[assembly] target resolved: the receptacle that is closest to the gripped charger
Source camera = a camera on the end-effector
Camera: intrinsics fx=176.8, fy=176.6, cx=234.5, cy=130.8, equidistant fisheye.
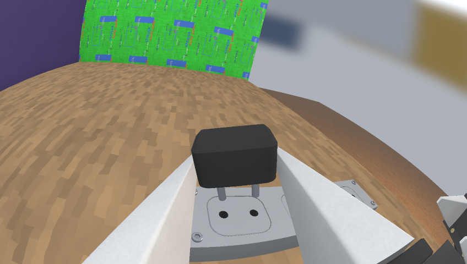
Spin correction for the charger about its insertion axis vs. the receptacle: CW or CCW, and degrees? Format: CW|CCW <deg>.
CCW 11
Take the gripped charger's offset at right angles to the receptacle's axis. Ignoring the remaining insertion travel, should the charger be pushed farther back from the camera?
No.
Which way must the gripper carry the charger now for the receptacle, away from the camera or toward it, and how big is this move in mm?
Toward the camera, 3.9 mm.
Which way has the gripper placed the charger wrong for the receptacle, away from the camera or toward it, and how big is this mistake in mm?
Away from the camera, 3.9 mm.
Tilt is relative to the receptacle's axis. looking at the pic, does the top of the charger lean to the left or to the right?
left
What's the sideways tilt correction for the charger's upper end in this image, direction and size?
Right, 17°
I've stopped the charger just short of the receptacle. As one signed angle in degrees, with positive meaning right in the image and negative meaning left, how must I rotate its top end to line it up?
17°
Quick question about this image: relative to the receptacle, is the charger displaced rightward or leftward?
It's displaced leftward.
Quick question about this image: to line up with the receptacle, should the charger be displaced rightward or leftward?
It should be displaced rightward.
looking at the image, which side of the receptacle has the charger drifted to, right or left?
left
